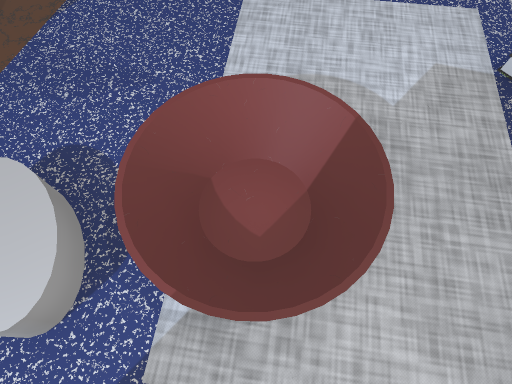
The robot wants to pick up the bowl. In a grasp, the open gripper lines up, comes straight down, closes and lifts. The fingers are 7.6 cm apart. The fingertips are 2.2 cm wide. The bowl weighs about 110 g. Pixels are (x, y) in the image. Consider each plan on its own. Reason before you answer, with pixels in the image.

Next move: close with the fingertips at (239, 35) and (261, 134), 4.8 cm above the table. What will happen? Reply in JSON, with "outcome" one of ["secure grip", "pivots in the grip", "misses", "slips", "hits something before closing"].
Way in: clear.
Between the pads: nothing. They close 0.4 cm short of it.
Answer: {"outcome": "misses"}

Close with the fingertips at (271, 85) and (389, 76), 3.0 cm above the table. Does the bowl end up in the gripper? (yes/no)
Way in: a finger hits the bowl at (272, 75).
Answer: no
